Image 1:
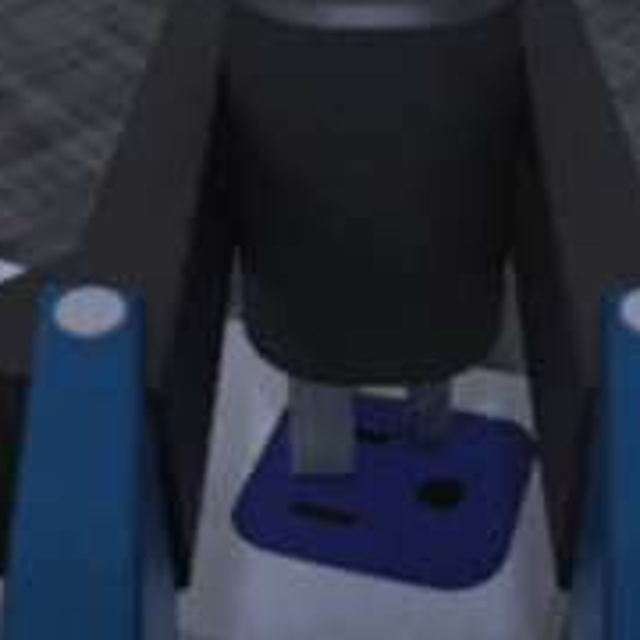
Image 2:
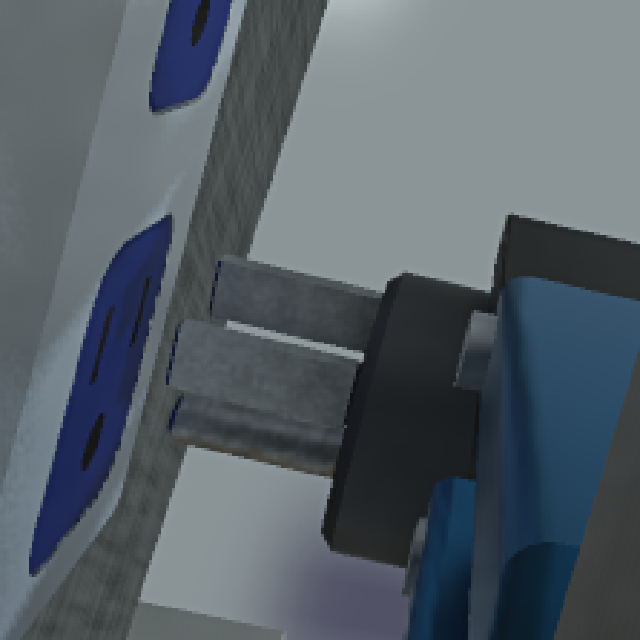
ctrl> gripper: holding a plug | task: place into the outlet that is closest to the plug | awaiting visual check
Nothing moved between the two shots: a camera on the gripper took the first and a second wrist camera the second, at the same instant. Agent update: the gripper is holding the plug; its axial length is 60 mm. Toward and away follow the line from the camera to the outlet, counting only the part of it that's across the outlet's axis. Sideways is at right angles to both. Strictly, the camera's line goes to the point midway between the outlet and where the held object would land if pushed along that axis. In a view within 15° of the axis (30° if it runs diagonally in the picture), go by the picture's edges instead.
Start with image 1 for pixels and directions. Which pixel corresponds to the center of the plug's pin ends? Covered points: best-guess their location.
[372, 427]
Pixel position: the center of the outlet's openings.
[387, 482]
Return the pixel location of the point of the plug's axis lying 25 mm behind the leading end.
[373, 259]
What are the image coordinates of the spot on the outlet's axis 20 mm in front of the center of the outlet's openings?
[389, 355]
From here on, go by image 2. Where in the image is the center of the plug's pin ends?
[185, 362]
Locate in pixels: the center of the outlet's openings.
[108, 380]
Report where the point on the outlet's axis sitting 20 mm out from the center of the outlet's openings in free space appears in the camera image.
[316, 425]
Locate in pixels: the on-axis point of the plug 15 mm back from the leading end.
[336, 398]
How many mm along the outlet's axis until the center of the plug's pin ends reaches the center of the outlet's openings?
6.2 mm
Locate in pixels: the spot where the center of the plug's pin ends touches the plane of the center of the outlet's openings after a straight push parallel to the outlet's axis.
[122, 348]
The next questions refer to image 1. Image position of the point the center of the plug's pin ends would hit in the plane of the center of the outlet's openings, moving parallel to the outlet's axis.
[372, 463]
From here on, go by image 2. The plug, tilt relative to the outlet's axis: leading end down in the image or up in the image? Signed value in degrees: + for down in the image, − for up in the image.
-1
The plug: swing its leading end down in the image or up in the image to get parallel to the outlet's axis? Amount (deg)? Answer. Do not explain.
1° down
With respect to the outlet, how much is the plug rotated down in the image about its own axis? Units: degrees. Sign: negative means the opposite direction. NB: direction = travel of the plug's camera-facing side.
16
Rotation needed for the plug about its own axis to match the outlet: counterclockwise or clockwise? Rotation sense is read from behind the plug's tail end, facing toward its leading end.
clockwise
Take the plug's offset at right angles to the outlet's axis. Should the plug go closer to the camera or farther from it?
Closer
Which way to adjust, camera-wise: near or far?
Near.
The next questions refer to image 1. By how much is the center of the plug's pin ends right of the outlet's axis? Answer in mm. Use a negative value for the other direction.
-1.7
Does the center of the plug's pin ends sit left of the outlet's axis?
yes
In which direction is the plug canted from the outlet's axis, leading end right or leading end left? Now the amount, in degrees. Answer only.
0°
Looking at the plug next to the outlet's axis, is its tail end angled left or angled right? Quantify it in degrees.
0°
